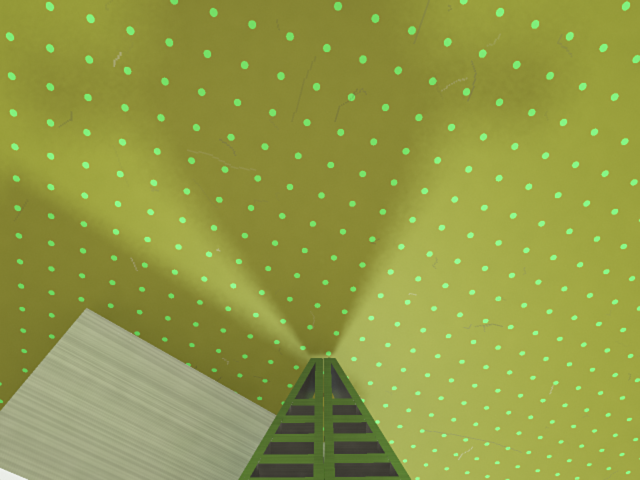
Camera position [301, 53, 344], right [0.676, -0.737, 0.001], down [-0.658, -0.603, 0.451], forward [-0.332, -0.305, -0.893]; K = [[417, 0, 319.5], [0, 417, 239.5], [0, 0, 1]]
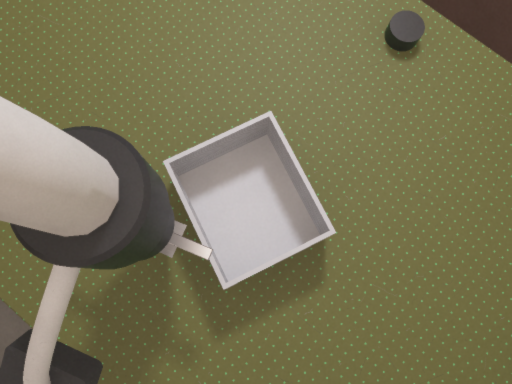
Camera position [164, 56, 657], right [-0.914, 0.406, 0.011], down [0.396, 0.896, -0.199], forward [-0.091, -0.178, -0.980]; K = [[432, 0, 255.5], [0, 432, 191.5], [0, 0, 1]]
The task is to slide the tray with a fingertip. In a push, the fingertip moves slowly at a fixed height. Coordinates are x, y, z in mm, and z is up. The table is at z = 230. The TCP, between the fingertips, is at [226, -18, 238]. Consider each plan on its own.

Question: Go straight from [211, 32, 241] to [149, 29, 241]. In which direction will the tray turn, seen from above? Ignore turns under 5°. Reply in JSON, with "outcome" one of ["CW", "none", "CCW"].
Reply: {"outcome": "CCW"}

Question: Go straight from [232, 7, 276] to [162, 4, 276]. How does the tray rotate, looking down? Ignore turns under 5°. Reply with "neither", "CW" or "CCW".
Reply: CCW

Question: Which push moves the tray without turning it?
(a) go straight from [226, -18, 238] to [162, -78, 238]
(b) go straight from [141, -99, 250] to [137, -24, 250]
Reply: (b)

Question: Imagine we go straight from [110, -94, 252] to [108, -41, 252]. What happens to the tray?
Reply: It slides, and turns clockwise by about 20° (seen from above).

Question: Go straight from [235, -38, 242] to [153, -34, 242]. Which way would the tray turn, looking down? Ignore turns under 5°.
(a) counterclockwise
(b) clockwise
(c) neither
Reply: b
